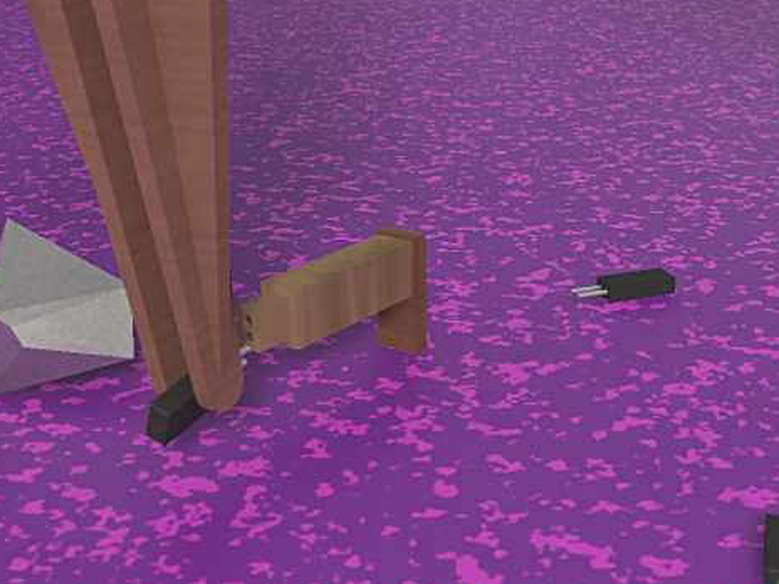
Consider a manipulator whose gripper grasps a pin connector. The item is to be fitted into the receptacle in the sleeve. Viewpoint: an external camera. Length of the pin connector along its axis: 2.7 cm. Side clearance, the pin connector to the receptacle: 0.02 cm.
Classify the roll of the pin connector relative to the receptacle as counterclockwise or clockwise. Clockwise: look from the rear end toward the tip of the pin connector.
Clockwise
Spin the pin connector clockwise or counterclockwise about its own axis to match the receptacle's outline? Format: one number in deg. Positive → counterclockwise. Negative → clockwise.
21
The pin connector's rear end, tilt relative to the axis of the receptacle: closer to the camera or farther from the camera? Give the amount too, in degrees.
1° closer
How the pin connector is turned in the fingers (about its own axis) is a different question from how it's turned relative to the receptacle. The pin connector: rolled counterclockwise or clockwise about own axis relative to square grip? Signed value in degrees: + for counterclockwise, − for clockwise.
-21
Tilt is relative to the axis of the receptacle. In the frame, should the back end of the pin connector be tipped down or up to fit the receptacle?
up
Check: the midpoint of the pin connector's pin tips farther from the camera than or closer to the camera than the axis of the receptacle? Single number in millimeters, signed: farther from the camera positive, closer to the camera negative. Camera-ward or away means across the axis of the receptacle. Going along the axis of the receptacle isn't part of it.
-2.4
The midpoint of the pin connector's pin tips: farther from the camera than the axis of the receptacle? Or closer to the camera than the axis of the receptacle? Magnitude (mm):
2.4 mm closer
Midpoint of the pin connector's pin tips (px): (245, 355)
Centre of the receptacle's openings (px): (248, 329)
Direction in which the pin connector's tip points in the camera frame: [0.47, -0.43, 0.77]
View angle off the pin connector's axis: 49°
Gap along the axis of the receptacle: 5.6 mm
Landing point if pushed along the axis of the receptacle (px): (265, 345)
